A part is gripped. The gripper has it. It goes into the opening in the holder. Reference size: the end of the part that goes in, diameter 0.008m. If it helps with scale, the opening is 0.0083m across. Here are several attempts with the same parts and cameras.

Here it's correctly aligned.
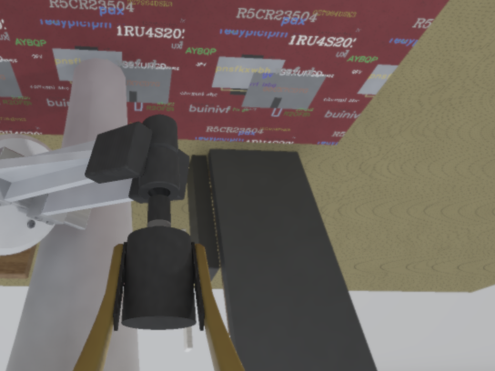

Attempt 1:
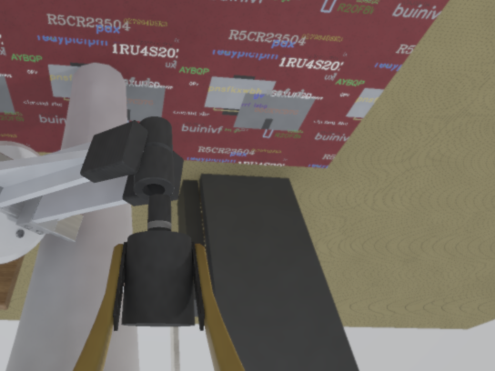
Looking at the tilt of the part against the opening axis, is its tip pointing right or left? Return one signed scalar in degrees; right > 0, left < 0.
1
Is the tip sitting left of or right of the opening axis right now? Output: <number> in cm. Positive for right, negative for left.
0.22
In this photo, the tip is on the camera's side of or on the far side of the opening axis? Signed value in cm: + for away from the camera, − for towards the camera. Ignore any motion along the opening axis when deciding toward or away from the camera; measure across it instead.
-0.24

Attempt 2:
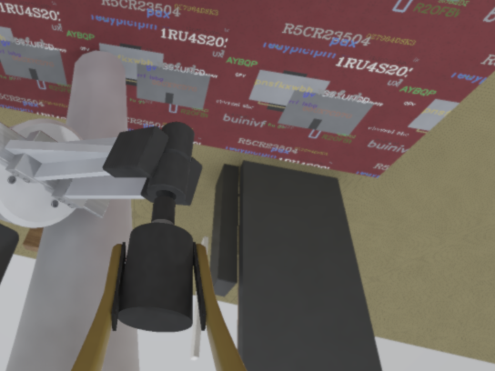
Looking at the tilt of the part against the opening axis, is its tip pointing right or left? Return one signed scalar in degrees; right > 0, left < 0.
-5
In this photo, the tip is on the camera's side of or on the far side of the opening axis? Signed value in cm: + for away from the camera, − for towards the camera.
-0.59

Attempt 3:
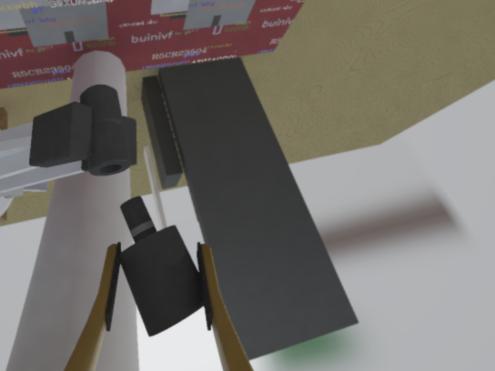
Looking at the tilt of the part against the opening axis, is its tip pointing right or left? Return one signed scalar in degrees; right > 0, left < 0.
-13
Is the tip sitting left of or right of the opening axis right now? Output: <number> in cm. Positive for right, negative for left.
0.49
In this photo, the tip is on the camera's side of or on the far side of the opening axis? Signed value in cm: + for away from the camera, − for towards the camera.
0.01

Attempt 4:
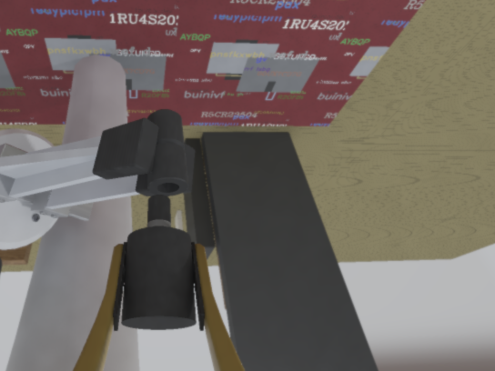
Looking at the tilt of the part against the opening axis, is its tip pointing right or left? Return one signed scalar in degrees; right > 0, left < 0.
2
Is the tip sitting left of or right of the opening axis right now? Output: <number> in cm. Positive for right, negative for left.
-0.34
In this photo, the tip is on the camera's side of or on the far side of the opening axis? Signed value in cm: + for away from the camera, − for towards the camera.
-0.06

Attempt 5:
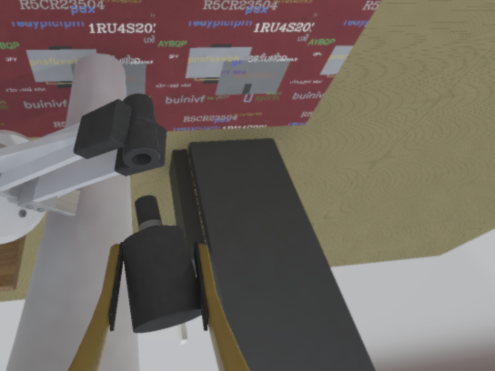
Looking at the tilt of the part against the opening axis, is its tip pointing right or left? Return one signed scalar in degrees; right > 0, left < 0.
-7
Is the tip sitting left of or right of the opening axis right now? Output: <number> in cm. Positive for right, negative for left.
0.02
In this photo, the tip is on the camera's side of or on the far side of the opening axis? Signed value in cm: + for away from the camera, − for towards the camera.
-0.49
